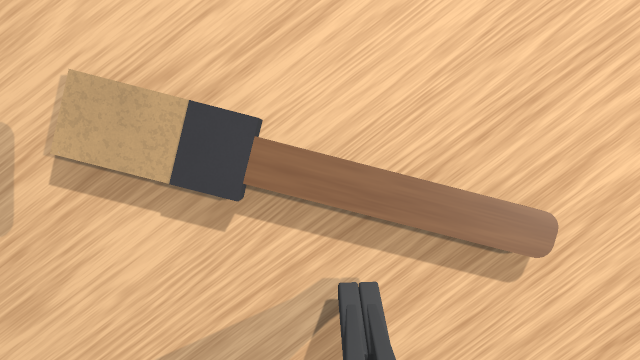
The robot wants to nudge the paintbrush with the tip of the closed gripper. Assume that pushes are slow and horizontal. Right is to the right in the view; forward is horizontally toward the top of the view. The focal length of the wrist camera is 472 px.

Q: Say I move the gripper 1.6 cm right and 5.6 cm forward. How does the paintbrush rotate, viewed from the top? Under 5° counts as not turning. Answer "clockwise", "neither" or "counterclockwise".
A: counterclockwise

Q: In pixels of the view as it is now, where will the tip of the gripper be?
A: (399, 146)

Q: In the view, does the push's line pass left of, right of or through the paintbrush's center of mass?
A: Right of it

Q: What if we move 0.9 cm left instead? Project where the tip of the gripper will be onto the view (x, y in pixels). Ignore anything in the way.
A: (335, 291)

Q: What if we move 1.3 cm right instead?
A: (391, 291)

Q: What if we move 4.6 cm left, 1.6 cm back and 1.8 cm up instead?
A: (231, 353)
